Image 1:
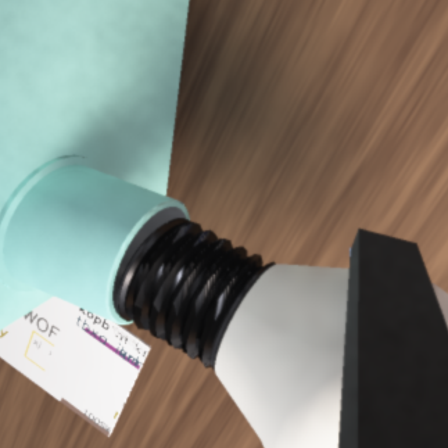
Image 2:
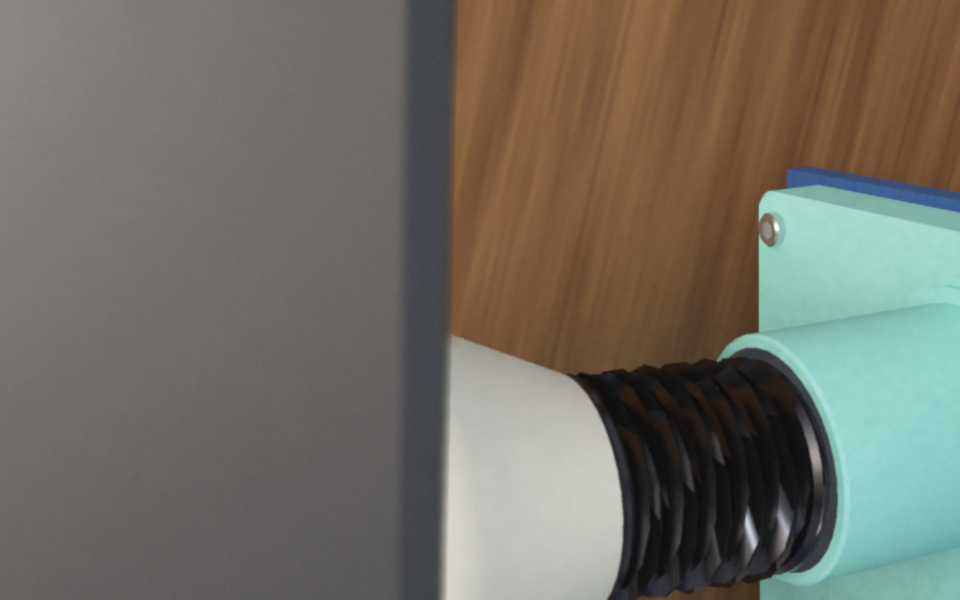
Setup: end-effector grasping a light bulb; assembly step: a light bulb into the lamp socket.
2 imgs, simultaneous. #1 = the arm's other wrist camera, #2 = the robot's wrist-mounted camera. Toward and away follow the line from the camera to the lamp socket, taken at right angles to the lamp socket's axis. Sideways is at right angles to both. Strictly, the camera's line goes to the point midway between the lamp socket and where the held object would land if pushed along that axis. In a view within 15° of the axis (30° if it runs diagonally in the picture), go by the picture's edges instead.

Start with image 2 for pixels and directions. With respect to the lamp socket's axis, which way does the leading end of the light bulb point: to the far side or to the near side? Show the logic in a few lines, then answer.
If it were straight, the light bulb would be seen about 60° from end-on
It's seen about 55° from end-on
Its back end leans 60 - 55 = 5° to the near side, so its leading end points to the far side
So: Far side
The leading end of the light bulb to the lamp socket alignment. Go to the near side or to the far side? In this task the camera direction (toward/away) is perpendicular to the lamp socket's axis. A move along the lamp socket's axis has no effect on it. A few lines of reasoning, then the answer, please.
Image 2: leading end at (763, 464), lamp socket at (767, 459)
Image 1: leading end at (155, 266), lamp socket at (153, 261)
Let g be the gap along the axis, d the offset away from image 2's camera, and s the offset downward in image 2
s ≈ 0.5 mm
In image 2 it looks 0.7 mm out along the axis: 0.86 g + 0.51 d = 0.7
In image 1 it looks 0.7 mm across the axis (down is positive): -0.9 d - 0.43 s = 0.7
Solving: g = 1.4 mm, d = -1.0 mm
So: Far side
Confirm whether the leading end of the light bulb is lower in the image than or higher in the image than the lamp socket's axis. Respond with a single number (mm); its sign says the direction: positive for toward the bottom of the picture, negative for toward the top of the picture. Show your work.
Leading end at (763, 464), lamp socket at (767, 459)
Gap along the axis ≈ 1.4 mm
Pushed straight in, it lands at (773, 462)
Its miss has a component of 4.4 px toward the bottom of the picture
Scale that way ≈ 8.68 px/mm
Offset = 4.4 / 8.68 = 0.5 mm
So: 0.5
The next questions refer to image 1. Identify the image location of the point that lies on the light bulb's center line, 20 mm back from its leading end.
(228, 306)
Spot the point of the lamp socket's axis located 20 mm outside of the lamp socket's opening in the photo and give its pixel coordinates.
(230, 292)
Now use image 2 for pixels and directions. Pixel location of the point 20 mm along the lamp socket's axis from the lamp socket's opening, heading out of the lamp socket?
(614, 491)
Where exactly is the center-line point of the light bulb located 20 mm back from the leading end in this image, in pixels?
(611, 485)
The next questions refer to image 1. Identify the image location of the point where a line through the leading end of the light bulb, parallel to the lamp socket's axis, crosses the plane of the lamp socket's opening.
(150, 264)
